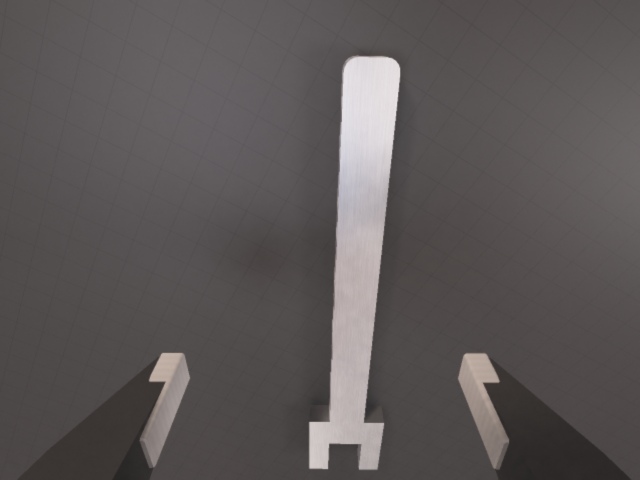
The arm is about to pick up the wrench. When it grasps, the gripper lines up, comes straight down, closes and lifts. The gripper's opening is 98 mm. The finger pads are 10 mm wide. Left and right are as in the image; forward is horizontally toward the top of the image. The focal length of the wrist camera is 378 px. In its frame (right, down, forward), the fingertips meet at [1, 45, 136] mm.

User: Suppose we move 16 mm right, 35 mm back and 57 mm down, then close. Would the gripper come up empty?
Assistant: No

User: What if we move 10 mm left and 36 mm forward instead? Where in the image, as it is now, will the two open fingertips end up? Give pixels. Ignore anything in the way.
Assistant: [138, 282] and [450, 282]

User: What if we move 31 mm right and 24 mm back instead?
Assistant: [277, 411] and [530, 411]

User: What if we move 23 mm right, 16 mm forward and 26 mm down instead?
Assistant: [259, 287] and [505, 287]

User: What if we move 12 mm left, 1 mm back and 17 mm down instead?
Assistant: [171, 335] and [415, 335]
